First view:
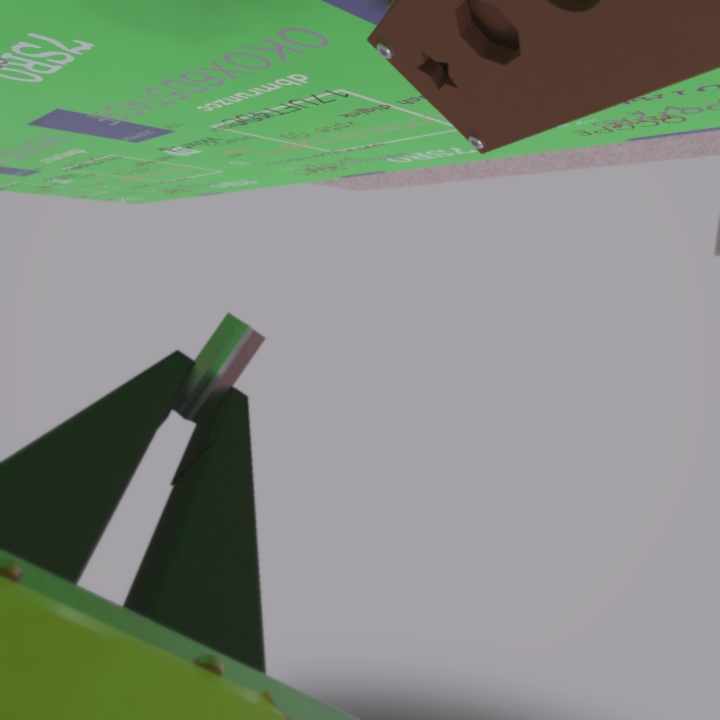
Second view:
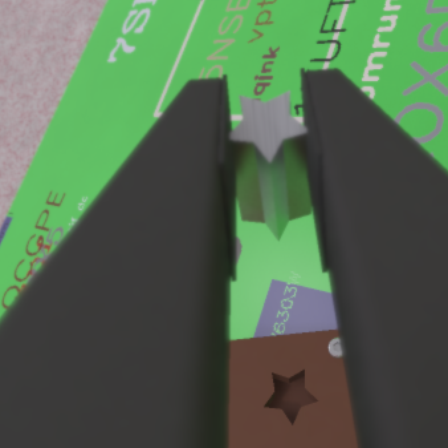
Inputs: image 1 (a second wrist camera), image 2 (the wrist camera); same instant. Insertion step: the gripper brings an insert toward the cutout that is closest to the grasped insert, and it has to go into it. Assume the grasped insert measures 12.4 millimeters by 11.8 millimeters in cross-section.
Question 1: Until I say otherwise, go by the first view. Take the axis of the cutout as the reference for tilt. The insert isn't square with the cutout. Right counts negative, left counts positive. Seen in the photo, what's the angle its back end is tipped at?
-2°

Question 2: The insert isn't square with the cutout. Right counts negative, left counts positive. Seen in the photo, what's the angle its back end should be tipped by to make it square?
2°

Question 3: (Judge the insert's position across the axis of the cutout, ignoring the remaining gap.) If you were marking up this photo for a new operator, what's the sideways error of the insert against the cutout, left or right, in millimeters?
Left, 0.8 mm

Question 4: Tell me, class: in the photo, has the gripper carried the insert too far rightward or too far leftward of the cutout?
It has carried it too far leftward.

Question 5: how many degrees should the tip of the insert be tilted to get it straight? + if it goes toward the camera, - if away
+6°

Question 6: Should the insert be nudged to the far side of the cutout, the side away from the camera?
No

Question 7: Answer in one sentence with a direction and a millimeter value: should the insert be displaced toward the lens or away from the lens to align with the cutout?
It should be displaced 6.3 mm toward the lens.

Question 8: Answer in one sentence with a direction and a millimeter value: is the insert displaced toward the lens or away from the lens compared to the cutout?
It is displaced 6.3 mm away from the lens.
